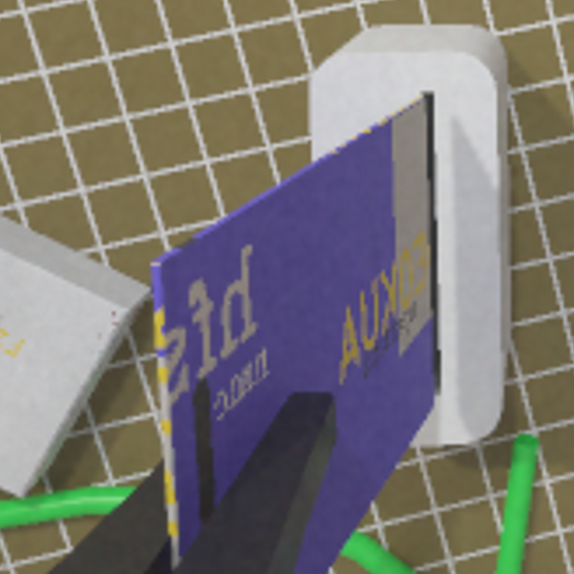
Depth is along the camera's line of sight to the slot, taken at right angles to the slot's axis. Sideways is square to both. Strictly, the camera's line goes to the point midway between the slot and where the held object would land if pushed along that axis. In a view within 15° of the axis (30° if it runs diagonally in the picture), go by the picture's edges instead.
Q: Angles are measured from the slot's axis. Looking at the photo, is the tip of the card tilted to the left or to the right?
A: To the right.

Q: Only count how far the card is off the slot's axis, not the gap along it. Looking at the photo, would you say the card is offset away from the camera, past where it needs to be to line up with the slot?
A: No
